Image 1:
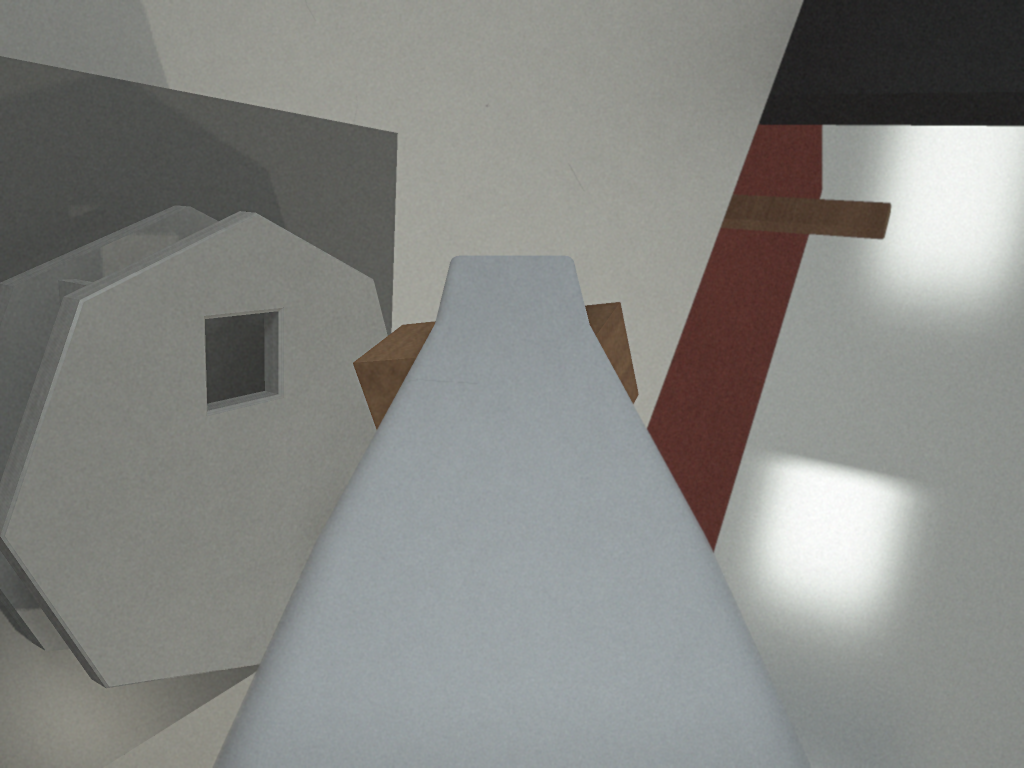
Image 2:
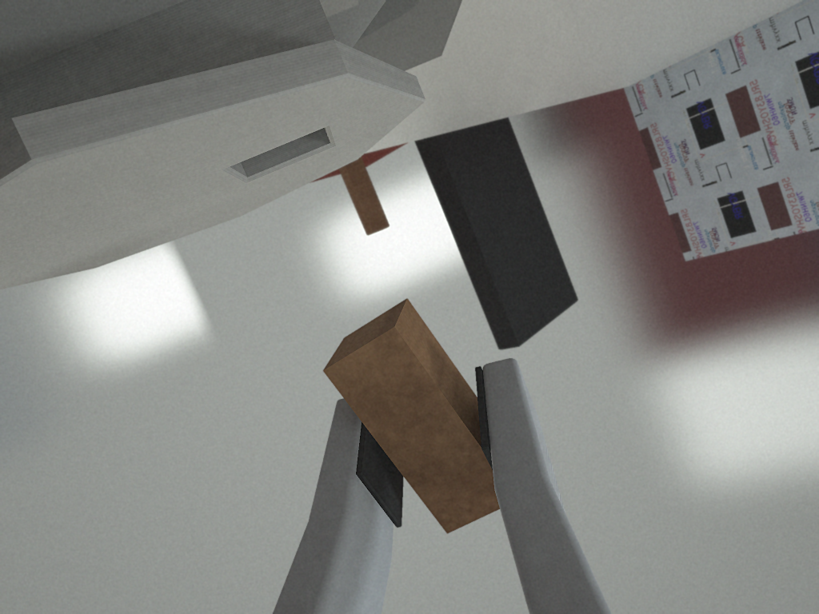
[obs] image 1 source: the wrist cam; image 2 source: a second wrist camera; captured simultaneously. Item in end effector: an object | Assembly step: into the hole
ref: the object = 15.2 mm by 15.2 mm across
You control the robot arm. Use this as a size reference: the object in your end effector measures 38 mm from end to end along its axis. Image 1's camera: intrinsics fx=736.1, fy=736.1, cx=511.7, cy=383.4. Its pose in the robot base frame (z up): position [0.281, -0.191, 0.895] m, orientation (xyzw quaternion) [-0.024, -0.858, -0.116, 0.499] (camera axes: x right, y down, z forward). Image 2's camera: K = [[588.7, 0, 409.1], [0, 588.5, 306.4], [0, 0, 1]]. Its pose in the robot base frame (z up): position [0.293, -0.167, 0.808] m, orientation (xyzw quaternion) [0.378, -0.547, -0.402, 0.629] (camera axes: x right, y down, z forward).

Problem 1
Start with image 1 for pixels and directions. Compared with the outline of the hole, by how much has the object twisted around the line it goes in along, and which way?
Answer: Anticlockwise, 17°.

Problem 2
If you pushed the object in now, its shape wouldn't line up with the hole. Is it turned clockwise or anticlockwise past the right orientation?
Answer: It's turned anticlockwise past it.

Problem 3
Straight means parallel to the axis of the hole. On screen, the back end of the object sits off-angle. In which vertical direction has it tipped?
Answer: Up

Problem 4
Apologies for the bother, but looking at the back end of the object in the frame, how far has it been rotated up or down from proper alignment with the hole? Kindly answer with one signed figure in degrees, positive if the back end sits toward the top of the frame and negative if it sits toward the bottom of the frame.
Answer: +13°

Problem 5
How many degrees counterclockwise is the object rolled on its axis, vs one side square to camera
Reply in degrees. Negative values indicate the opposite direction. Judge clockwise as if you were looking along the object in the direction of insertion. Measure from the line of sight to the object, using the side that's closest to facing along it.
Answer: +25

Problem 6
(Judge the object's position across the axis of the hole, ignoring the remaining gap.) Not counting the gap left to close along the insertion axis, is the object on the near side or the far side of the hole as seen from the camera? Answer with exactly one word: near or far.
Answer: far

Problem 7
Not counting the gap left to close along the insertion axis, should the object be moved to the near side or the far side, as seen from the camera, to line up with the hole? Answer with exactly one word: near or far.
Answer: near

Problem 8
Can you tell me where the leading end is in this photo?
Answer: (393, 385)

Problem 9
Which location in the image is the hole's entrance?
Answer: (246, 359)

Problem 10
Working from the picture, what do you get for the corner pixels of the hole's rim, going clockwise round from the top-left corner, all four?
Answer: (207, 319), (280, 311), (281, 394), (210, 411)

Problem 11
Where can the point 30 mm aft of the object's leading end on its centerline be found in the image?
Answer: (561, 374)

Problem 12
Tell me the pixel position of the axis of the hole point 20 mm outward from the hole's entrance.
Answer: (326, 378)

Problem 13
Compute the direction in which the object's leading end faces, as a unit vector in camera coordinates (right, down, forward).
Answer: [-0.89, 0.05, 0.45]

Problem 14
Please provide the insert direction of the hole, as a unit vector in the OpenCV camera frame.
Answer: [-0.86, -0.17, 0.47]

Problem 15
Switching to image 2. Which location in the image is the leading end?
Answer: (367, 332)

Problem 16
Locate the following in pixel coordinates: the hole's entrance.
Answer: (284, 156)

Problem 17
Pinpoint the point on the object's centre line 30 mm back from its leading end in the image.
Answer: (459, 458)

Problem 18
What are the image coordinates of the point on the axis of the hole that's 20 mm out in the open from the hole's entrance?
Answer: (330, 264)

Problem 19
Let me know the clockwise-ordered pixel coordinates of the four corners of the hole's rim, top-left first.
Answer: (227, 168), (325, 128), (331, 146), (249, 181)

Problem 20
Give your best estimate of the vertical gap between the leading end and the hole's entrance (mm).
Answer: 33.6 mm

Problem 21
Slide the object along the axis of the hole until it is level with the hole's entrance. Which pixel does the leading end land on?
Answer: (290, 155)

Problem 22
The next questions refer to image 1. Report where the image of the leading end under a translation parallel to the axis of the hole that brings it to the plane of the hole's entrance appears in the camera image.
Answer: (251, 353)

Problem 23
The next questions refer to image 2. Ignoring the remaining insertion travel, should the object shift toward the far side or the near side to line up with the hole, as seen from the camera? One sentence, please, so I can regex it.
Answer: It should shift toward the near side.

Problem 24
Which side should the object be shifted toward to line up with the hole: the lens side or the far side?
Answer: the lens side
